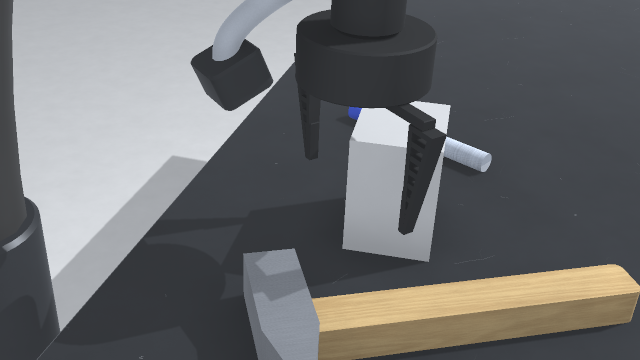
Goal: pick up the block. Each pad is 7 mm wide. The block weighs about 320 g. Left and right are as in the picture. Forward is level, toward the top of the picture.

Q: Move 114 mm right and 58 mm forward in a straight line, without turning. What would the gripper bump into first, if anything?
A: The block
